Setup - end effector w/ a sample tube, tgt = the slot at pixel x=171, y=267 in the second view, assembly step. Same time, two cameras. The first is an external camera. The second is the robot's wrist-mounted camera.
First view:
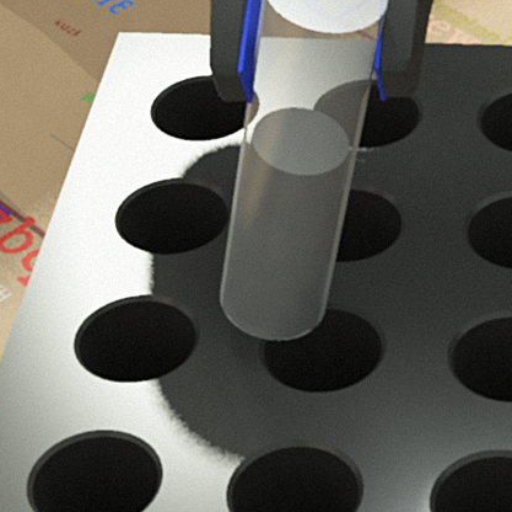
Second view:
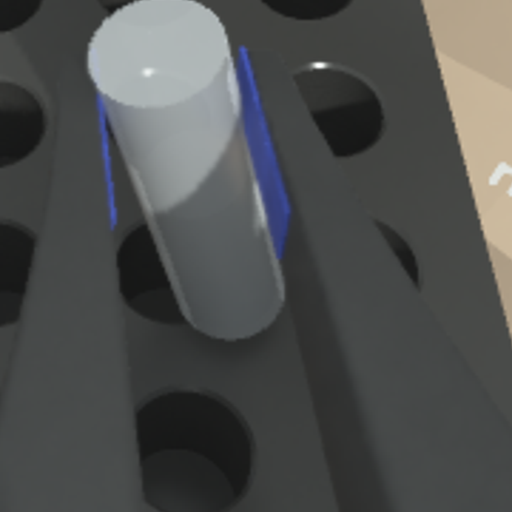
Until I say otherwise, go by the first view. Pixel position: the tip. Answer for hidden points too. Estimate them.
x=272, y=303
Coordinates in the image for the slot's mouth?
x=322, y=346
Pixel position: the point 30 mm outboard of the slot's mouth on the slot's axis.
x=310, y=221
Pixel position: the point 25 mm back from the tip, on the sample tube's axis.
x=289, y=207
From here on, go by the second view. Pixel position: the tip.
x=230, y=292
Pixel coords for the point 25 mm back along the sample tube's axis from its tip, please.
x=209, y=223
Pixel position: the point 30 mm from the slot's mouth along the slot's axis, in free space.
x=178, y=189
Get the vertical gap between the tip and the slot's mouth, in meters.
0.0036
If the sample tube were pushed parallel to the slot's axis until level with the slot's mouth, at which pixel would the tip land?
x=229, y=300
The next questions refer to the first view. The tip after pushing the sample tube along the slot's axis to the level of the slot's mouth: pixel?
x=274, y=317
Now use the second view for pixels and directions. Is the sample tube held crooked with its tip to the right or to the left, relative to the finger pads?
Right
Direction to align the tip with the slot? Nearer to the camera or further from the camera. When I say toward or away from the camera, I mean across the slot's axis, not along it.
Further
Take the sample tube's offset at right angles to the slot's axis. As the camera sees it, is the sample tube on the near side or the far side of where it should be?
the near side
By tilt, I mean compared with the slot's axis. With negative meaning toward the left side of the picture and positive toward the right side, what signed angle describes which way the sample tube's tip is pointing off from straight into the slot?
+12°
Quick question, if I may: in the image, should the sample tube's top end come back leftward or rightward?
It should come back 12° rightward.
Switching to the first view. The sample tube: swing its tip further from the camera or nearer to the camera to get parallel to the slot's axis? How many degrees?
6° nearer
